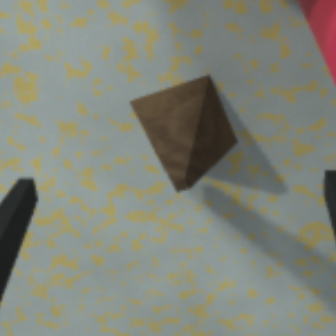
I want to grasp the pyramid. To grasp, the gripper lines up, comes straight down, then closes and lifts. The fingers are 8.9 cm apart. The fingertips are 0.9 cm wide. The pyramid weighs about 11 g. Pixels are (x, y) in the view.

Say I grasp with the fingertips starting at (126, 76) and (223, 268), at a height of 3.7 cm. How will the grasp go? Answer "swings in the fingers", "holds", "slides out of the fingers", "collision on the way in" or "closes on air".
holds
